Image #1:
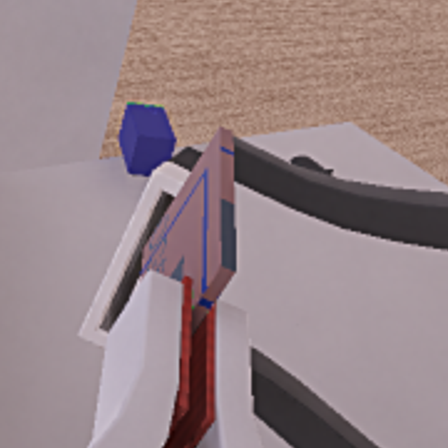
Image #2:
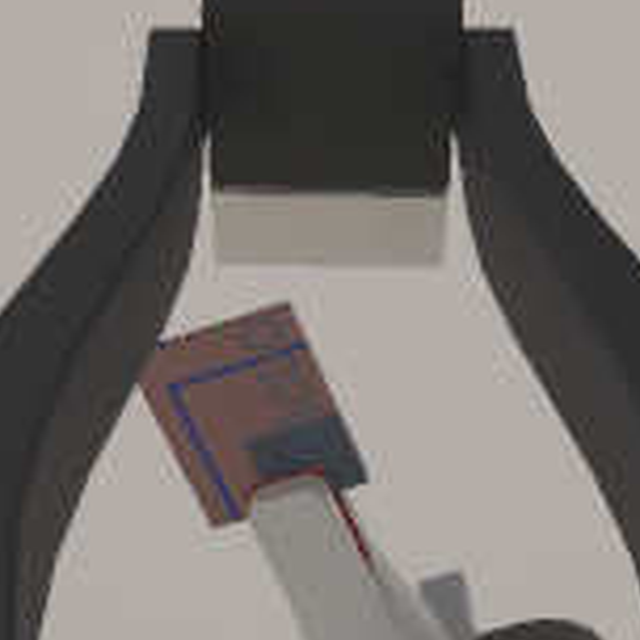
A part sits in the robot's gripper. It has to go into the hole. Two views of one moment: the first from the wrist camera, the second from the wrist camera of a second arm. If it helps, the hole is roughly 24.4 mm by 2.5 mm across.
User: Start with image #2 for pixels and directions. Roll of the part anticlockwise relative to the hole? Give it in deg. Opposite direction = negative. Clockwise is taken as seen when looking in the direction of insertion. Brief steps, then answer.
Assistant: Across its leading end, its midline runs from [125, 356] to [289, 303]
Matched to the hole, that would run from [126, 351] to [289, 307]
So it's rolled about 5° clockwise
So: -5

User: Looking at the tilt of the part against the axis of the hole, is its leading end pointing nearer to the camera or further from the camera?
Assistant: Further

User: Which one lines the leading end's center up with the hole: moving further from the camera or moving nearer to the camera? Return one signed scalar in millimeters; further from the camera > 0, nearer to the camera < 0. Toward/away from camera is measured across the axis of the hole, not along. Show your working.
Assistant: Image #2: leading end at [206, 330], hole at [328, 246]
Image #1: leading end at [187, 190], hole at [137, 263]
Let g be the gap along the axis, d the offset away from image #2's camera, and s the offset to the right in image #2
s ≈ -16.5 mm
In image #2 it looks 11.6 mm out along the axis: 0.66 g - 0.75 d - 0.04 s = 11.6
In image #1 it looks -1.2 mm across the axis (right is positive): -0.98 d + 0.21 s = -1.2
Solving: g = 13.9 mm, d = -2.3 mm
So: 2.3
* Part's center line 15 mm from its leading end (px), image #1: [184, 253]
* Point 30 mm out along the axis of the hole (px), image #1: [98, 309]
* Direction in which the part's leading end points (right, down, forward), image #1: [-0.02, -0.39, 0.92]
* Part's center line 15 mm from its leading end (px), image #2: [247, 413]
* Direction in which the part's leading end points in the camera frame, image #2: [-0.36, -0.83, -0.44]
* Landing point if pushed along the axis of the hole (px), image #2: [202, 262]
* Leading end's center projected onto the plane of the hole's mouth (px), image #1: [197, 179]

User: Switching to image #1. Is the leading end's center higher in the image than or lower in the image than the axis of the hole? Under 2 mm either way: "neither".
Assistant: Higher
